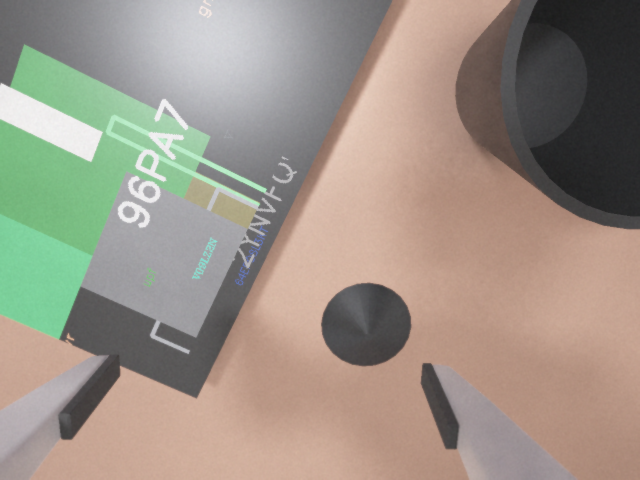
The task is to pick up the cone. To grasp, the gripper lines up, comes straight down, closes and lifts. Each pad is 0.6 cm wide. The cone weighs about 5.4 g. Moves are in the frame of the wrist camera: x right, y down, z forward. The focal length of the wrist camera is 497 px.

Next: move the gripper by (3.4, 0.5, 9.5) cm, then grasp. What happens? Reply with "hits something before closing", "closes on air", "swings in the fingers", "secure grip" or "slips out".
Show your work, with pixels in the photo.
Open fingertips: (283, 322) and (454, 327)
Their height above the table: 0.8 cm
Way in: clear.
The fingers overlap it by 0.5 cm from their tips.
They meet a corner or a slope.
That's too steep for friction to hold.
Answer: slips out
